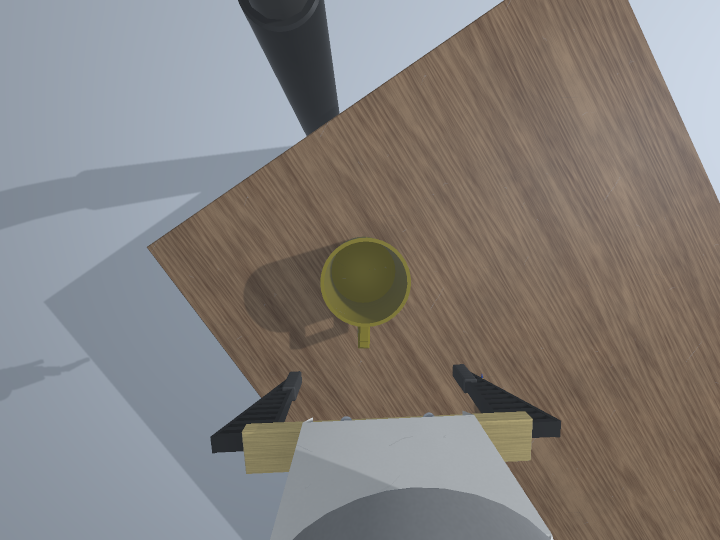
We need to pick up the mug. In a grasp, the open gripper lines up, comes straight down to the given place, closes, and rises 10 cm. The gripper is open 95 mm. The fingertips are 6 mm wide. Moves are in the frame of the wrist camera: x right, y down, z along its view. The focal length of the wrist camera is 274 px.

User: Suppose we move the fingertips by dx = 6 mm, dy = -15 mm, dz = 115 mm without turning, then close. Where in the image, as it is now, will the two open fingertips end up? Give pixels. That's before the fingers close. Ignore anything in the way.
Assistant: [330, 319] and [420, 315]

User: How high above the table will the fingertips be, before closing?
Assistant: 59 mm

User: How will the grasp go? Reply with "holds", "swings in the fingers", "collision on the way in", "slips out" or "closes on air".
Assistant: holds
